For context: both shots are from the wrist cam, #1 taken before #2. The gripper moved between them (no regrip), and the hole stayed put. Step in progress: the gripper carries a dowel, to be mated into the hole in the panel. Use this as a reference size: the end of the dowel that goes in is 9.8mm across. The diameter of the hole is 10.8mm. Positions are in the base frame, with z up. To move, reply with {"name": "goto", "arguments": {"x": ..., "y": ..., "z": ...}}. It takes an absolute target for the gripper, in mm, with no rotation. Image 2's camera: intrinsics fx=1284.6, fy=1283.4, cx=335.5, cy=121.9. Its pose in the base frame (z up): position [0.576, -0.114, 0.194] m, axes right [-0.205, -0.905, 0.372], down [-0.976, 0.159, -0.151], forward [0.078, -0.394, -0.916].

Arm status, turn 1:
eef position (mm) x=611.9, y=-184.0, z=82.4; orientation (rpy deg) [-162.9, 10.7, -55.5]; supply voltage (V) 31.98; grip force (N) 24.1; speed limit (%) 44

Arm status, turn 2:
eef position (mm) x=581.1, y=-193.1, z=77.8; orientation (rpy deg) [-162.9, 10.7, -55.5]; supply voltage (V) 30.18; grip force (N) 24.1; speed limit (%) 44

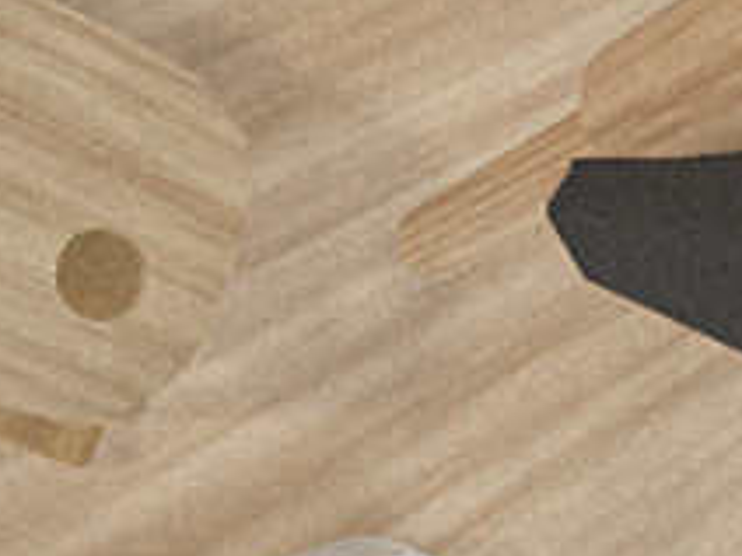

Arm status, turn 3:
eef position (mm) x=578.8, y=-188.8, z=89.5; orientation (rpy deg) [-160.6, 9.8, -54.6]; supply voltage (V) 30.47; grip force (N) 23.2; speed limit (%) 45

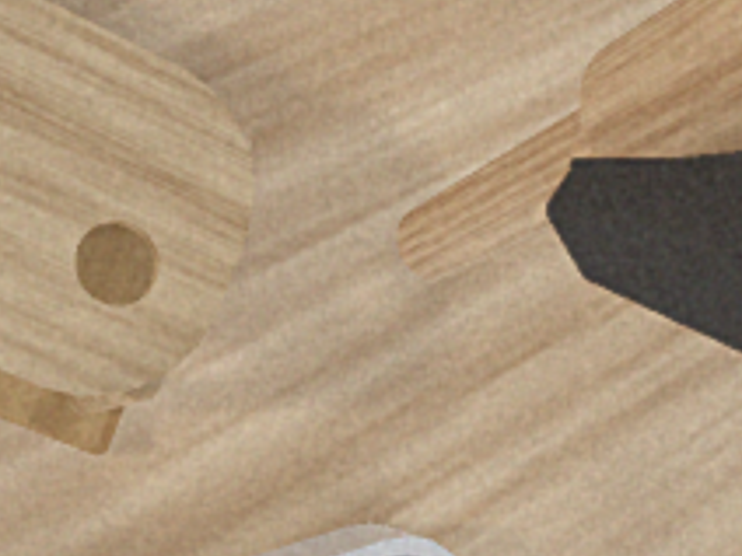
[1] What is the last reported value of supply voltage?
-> 30.47 V
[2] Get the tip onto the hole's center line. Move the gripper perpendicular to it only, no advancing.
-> {"name": "goto", "arguments": {"x": 586.1, "y": -153.6, "z": 91.3}}
